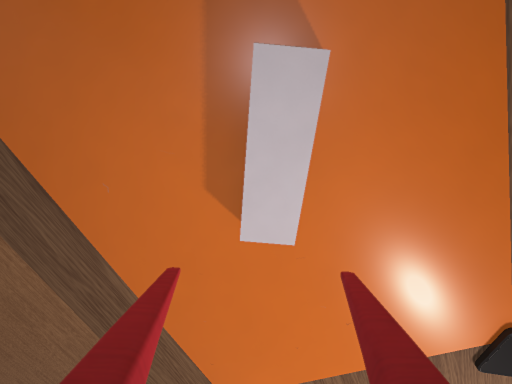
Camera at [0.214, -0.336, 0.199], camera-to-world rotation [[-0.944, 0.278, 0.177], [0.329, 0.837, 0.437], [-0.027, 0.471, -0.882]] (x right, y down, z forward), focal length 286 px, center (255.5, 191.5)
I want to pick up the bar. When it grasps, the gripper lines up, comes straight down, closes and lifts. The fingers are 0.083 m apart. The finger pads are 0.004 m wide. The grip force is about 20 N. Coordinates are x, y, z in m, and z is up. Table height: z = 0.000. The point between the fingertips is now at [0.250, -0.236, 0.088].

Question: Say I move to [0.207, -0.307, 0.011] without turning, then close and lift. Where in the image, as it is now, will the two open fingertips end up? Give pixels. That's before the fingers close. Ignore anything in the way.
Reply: [222, 84] and [356, 86]

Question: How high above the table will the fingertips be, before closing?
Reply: 0.011 m

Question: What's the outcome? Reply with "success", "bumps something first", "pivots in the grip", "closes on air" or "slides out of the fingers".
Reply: success

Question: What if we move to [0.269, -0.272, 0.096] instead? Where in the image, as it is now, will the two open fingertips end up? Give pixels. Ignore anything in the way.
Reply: [101, 235] and [284, 239]
